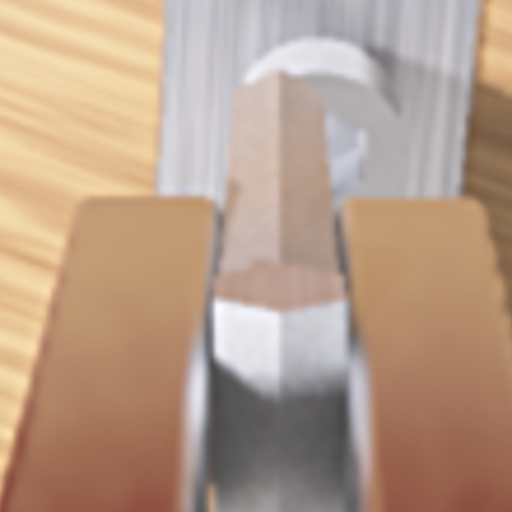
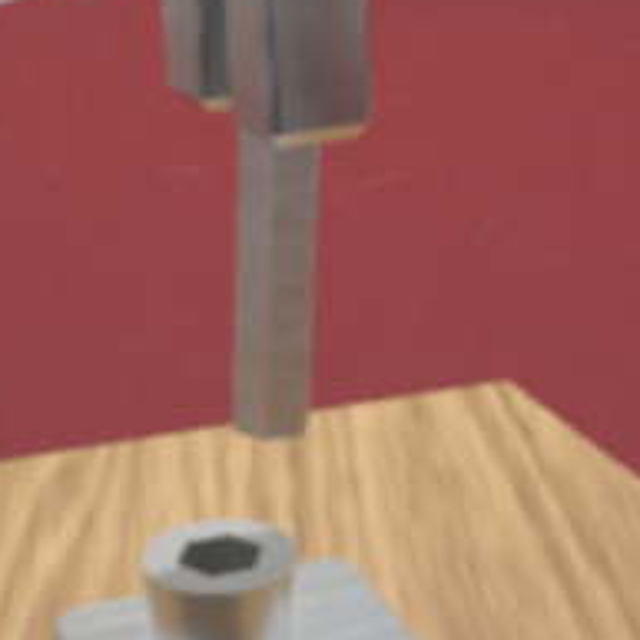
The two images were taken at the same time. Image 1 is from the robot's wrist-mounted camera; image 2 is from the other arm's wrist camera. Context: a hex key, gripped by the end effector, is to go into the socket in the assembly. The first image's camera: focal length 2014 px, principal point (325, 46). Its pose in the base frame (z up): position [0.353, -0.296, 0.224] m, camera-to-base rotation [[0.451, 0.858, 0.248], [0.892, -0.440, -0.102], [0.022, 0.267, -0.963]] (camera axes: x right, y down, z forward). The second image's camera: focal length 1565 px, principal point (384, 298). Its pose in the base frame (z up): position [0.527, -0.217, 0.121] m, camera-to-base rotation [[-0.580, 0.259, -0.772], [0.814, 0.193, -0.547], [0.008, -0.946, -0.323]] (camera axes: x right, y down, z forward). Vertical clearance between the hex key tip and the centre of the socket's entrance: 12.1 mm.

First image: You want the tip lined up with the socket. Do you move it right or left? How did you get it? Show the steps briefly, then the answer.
Tip at (277, 115), socket at (319, 156)
Gap along the axis ≈ 12.1 mm
Pushed straight in, it lands at (278, 77)
Its miss has a component of 39.0 px left
Scale that way ≈ 10.3 px/mm
Offset = 39.0 / 10.3 = 3.8 mm
So: Right

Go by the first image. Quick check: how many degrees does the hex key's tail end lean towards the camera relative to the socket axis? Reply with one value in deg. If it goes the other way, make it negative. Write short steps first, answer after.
If it were straight, the hex key would be seen about 17° from end-on
It's seen about 15° from end-on
Its tail end leans 17 - 15 = 2° closer to the camera, so its tip points farther from the camera
So: +2

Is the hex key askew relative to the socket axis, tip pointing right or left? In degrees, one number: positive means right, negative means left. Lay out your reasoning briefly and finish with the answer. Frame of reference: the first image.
Tip at (277, 115)
50 mm back along its center line: (279, 306)
If it were straight, that would be at (277, 339)
The difference has a component of 3.1 px right
At about 15.0 px/mm, that's 3.1 / 15.0 = 0.2 mm
Its tail end leans asin(0.2 / 50) = 0° that way
So: 0

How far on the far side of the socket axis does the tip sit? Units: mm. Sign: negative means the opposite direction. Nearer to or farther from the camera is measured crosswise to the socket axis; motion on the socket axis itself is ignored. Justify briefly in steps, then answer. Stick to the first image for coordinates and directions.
The first image: tip at (277, 115), socket at (319, 156)
The second image: tip at (270, 428), socket at (220, 555)
Let g be the gap along the axis, d the offset away from the first image's camera, and s the offset to the right in the first image
s ≈ -3.8 mm
In the first image it looks -4.0 mm out along the axis: 0.32 g + 0.95 d + 0.03 s = -4.0
In the second image it looks 13.8 mm out along the axis: 0.88 g - 0.18 d - 0.43 s = 13.8
Solving: g = 12.2 mm, d = -8.2 mm
So: -8.2
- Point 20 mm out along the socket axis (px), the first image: (323, 229)
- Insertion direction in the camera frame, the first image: [-0.02, -0.27, 0.96]
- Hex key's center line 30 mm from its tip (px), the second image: (278, 170)
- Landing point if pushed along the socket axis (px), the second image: (272, 525)
